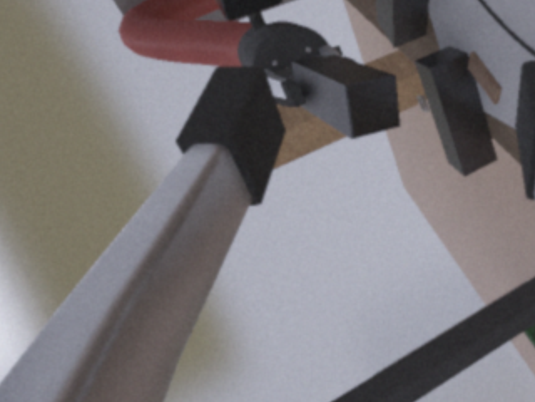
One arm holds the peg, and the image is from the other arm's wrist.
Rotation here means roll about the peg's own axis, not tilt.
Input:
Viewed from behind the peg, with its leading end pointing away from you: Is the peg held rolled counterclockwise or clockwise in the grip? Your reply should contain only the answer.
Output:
Counterclockwise
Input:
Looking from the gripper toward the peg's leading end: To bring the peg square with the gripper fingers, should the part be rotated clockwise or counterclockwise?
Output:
Clockwise
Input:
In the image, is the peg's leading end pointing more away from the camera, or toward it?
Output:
Toward
